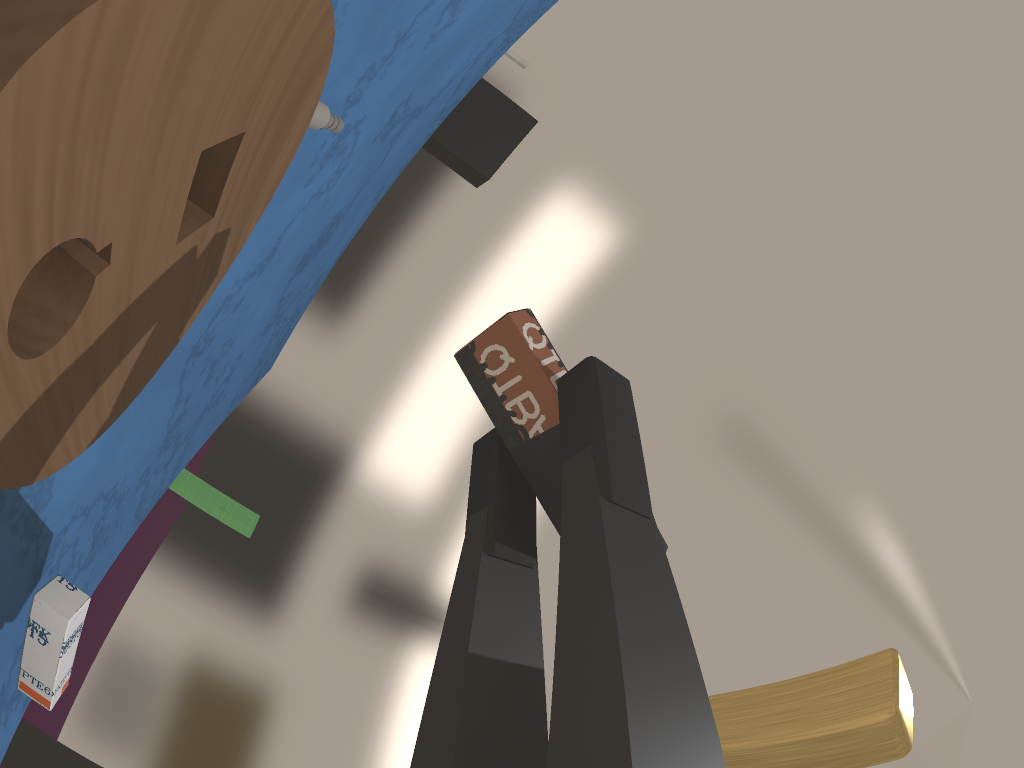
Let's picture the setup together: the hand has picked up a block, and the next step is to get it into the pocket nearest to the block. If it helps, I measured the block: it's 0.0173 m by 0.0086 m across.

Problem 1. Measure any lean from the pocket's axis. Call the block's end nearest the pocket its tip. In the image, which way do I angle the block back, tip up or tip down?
Tip down
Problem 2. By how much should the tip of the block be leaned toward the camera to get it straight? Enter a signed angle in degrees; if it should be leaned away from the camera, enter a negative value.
25°
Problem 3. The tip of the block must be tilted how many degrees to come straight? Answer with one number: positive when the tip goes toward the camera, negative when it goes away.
+25°
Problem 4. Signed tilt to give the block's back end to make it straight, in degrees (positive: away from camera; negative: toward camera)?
+25°
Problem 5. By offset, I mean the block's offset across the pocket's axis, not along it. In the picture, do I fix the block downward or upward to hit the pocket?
Fix it downward in the picture.
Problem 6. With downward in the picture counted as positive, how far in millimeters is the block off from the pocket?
-8.8 mm
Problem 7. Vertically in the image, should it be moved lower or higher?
Lower
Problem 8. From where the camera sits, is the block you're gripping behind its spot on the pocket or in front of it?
Behind
